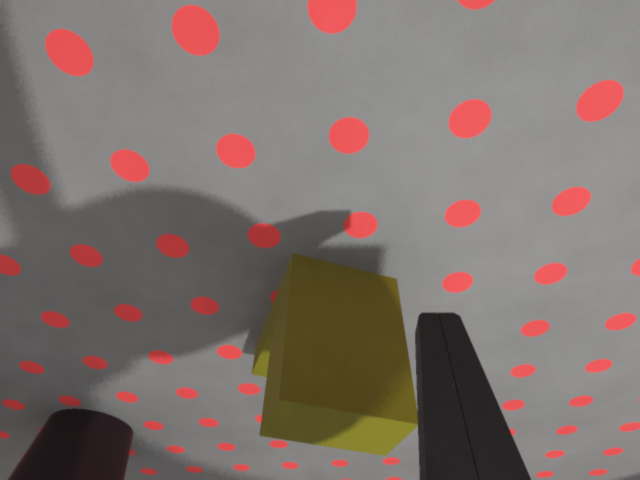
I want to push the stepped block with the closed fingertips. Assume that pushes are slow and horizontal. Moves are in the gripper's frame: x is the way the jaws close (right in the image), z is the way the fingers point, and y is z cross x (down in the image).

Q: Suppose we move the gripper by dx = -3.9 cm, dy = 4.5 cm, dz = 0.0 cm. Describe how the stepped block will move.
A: It slides, and turns counterclockwise by about 20° (seen from above).

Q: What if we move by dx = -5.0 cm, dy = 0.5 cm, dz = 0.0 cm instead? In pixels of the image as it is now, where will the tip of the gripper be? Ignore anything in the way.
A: [252, 331]

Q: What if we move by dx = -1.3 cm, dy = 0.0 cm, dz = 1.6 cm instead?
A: [380, 276]

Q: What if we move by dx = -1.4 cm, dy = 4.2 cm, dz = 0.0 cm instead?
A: [373, 398]

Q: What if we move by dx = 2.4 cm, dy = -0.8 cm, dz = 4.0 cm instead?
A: [493, 203]

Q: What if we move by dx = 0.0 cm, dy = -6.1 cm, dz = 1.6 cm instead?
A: [468, 66]

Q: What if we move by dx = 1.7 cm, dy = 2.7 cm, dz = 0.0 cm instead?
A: [477, 373]

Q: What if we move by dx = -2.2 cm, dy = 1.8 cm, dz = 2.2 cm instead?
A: [350, 300]

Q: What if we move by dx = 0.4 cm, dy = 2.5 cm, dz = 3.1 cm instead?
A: [419, 293]
